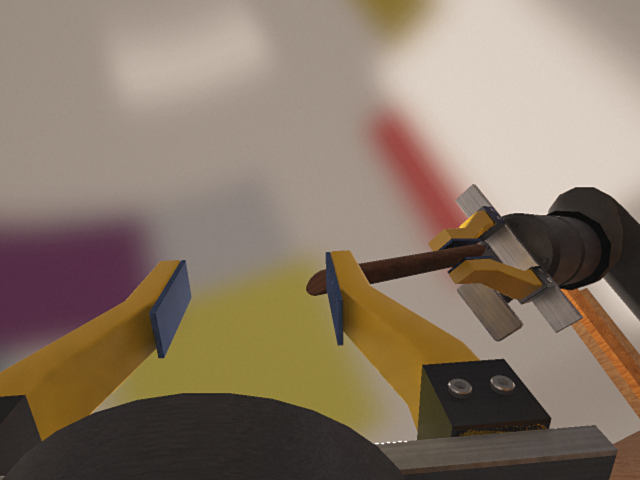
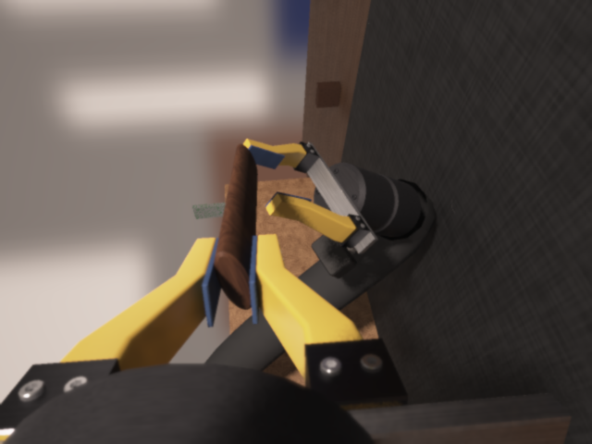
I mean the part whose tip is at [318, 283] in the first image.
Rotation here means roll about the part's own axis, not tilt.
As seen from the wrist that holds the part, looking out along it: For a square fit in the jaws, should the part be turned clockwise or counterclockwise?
Clockwise
